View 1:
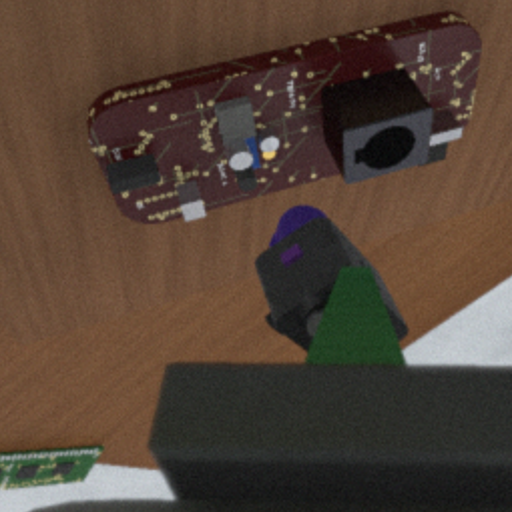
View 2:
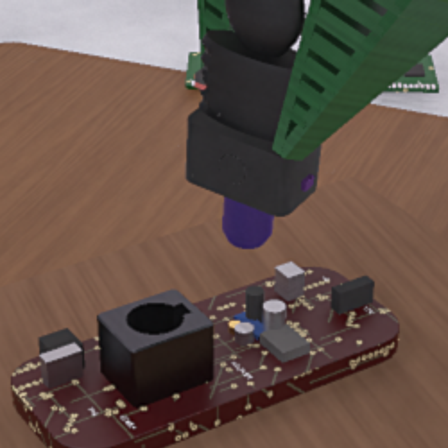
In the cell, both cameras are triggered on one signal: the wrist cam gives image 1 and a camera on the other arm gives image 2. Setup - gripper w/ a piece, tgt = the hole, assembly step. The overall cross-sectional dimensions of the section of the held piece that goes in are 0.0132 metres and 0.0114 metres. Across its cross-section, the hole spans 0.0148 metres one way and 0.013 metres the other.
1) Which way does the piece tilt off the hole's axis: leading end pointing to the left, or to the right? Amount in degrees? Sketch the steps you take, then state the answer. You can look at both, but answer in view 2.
Leading end at (246,237)
50 mm back along its center line: (262,30)
If it were straight, that would be at (249,20)
The difference has a component of 12.3 px to the right
At about 4.99 px/mm, that's 12.3 / 4.99 = 2.5 mm
Its rear end leans asin(2.5 / 50) = 3° that way, so its leading end points to the left
Answer: 3° left

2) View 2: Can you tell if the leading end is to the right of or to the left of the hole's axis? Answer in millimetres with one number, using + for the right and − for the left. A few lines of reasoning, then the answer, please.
Leading end at (246,237), hole at (155,318)
Gap along the axis ≈ 12.2 mm
Pushed straight in, it lands at (245,283)
Its miss has a component of 91.2 px to the right
Scale that way ≈ 4.42 px/mm
Offset = 91.2 / 4.42 = 20.6 mm
Answer: 20.6

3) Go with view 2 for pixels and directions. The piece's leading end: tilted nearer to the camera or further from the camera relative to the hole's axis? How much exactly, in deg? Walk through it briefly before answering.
Leading end at (246,237)
50 mm back along its center line: (262,30)
If it were straight, that would be at (249,20)
The difference has a component of 8.4 px nearer to the camera
At about 1.92 px/mm, that's 8.4 / 1.92 = 4.4 mm
Its rear end leans asin(4.4 / 50) = 5° that way, so its leading end points further from the camera
Answer: 5° further

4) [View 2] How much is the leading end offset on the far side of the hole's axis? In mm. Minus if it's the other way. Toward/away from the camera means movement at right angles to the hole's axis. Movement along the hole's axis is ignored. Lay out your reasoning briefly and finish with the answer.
View 2: leading end at (246,237), hole at (155,318)
View 1: leading end at (298,221), hole at (388,148)
Let g be the gap along the axis, d the offset away from view 2's camera, and s the offset to the right in view 2
s ≈ 20.6 mm
In view 2 it looks 17.5 mm out along the axis: 0.83 g + 0.55 d - 0.02 s = 17.5
In view 1 it looks -23.6 mm across the axis (right is positive): -0.81 d - 0.59 s = -23.6
Solving: g = 12.2 mm, d = 14.1 mm
Answer: 14.1

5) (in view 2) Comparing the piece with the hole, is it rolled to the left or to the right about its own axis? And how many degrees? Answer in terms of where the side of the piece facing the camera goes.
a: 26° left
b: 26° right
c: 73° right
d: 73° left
b

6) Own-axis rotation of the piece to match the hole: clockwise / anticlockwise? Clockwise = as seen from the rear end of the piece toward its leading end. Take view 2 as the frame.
Clockwise
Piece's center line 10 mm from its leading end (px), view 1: (313,254)
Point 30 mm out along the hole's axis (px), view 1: (446,247)
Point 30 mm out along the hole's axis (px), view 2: (150,197)
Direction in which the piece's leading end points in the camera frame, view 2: [-0.05, 0.73, 0.69]
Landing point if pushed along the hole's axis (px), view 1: (282,181)
